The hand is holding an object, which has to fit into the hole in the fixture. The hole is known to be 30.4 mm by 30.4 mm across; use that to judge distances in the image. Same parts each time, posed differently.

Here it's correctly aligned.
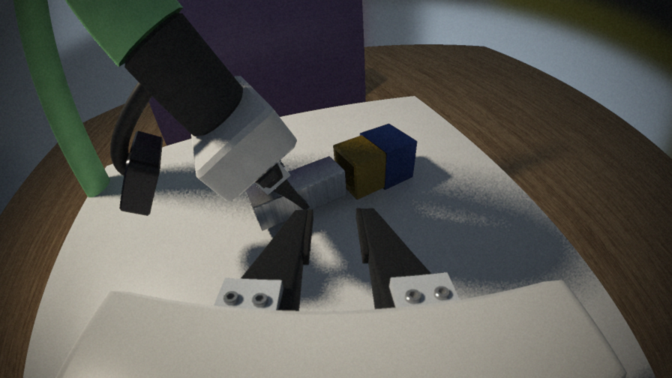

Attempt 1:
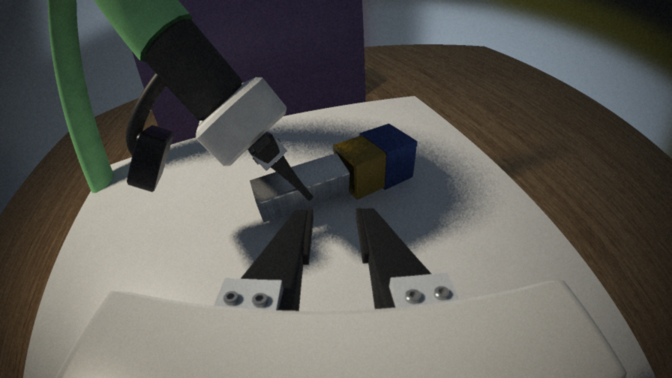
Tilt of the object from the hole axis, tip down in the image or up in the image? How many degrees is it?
Down, 4 degrees

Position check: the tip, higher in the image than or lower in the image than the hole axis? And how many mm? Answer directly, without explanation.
Higher, 0.1 mm
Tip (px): (342, 173)
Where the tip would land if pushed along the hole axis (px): (345, 172)
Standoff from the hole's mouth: 3.1 mm

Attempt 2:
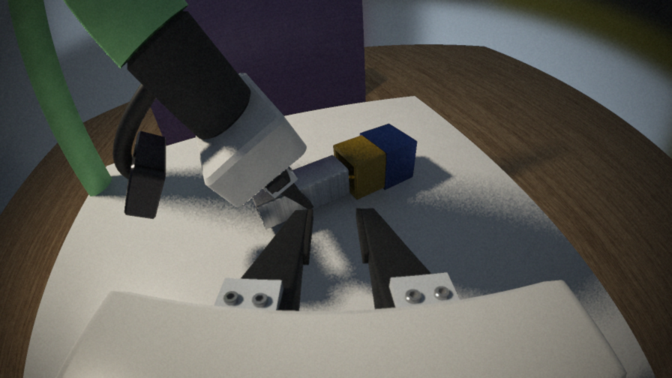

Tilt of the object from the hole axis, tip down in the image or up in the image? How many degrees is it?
0 degrees

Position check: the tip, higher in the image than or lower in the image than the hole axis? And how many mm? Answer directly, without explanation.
0.0 mm
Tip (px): (340, 174)
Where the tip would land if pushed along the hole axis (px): (345, 172)
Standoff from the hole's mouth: 4.8 mm

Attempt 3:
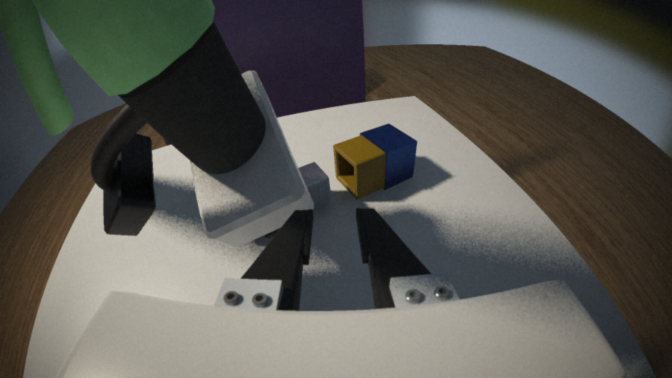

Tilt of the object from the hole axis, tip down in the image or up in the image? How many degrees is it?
0 degrees

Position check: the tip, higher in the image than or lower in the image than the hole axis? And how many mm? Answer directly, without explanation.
Lower, 0.1 mm
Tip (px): (322, 181)
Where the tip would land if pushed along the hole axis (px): (345, 172)
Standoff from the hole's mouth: 24.2 mm

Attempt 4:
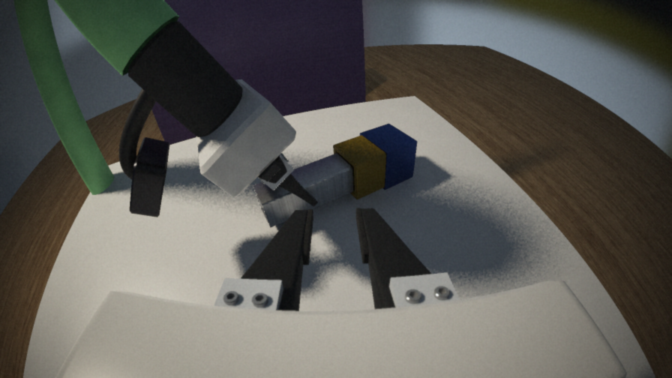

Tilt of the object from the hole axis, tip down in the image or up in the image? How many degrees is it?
0 degrees

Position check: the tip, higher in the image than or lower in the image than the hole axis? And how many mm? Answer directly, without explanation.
Higher, 0.2 mm
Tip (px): (344, 172)
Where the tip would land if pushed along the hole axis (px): (345, 172)
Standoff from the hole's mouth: 0.5 mm

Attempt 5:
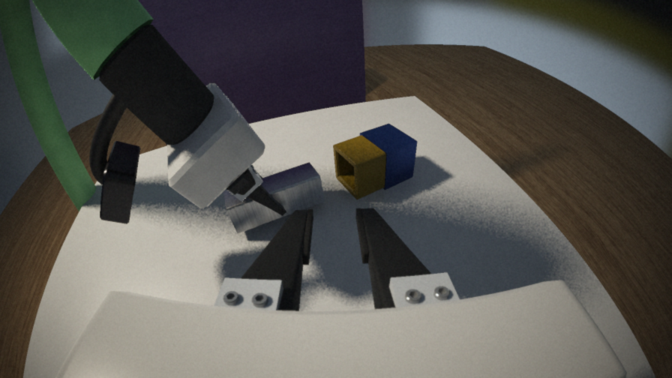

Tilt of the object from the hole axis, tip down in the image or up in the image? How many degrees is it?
Down, 3 degrees

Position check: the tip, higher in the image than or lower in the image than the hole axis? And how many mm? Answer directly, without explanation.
Higher, 1.8 mm
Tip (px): (316, 181)
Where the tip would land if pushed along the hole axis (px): (343, 171)
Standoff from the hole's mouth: 28.9 mm

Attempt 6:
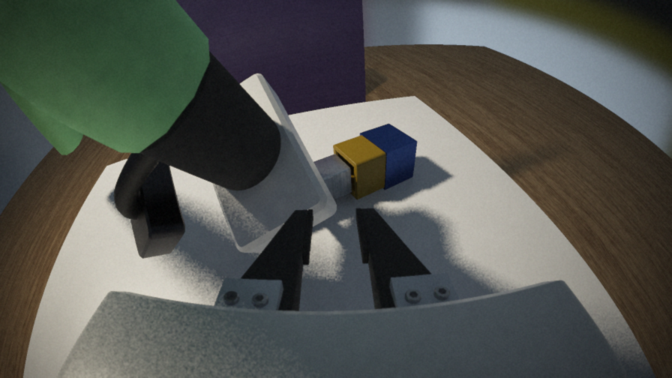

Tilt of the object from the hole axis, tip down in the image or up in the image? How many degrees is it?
0 degrees

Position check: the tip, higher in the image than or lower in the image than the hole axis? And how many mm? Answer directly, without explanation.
0.0 mm
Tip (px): (343, 173)
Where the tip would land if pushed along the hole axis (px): (345, 172)
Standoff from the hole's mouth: 2.3 mm

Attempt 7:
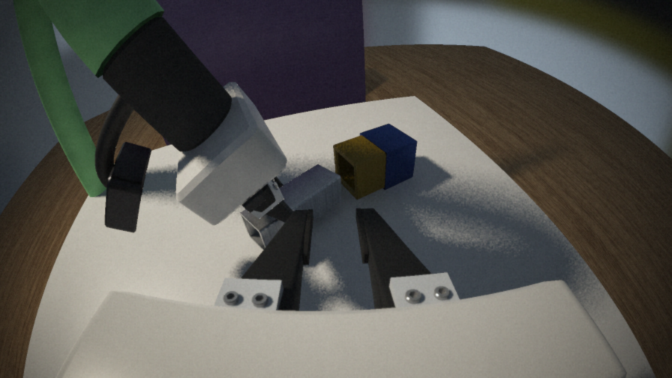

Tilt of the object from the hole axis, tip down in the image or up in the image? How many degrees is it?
Up, 10 degrees

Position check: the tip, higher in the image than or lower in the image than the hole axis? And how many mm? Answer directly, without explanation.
Lower, 3.4 mm
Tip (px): (329, 182)
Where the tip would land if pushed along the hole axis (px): (347, 175)
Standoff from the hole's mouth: 19.9 mm
